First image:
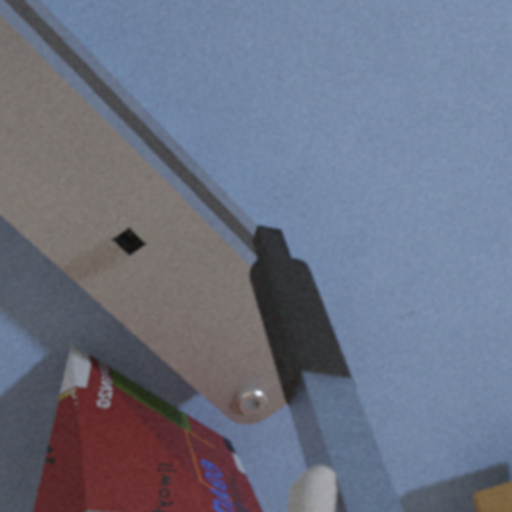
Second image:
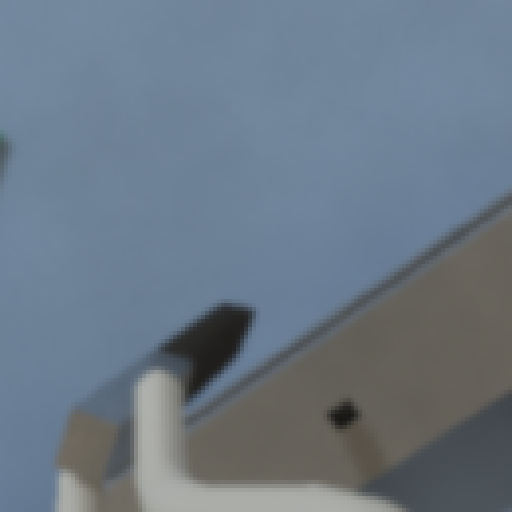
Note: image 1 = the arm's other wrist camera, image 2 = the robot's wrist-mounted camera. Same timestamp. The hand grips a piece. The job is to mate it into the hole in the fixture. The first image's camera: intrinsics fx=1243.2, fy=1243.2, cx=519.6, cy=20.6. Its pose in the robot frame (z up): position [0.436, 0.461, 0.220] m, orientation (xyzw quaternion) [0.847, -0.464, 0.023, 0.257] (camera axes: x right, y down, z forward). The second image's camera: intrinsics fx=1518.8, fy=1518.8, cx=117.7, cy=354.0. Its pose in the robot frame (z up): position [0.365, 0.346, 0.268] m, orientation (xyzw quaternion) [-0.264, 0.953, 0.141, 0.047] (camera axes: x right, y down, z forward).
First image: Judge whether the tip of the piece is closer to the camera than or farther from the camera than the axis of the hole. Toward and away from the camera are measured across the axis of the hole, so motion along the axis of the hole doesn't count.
Closer
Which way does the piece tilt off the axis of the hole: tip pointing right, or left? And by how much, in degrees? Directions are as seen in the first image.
3.3 degrees left
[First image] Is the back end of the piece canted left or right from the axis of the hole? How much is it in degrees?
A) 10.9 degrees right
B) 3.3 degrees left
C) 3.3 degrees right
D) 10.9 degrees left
C
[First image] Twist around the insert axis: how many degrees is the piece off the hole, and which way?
35.2°, counterclockwise
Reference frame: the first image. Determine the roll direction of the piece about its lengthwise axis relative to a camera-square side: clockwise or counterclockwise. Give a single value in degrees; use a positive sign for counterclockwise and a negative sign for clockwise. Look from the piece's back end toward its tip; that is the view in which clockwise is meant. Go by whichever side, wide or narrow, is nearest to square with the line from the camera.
-34.0
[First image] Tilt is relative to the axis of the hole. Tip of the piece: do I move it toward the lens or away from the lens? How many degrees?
Toward the lens, 6.9°
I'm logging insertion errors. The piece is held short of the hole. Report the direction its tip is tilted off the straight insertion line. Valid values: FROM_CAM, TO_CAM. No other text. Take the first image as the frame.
FROM_CAM
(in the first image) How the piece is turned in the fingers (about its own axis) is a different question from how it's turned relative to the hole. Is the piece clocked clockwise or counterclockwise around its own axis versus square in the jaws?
Counterclockwise
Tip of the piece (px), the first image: (266, 234)
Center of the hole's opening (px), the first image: (129, 241)
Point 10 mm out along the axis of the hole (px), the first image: (129, 279)
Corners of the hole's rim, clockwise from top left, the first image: (112, 239), (128, 228), (145, 244), (129, 255)
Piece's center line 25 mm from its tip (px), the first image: (297, 324)
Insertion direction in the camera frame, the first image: [-0.28, -0.41, 0.87]
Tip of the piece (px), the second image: (243, 319)
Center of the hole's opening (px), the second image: (343, 415)
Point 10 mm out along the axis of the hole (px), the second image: (342, 435)
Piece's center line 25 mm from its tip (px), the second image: (199, 354)
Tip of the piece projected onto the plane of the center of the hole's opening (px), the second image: (255, 288)
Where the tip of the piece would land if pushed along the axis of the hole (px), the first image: (253, 160)
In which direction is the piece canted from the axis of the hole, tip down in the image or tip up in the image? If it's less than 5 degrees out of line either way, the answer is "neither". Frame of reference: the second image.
neither
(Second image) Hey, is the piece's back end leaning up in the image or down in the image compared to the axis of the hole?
Up
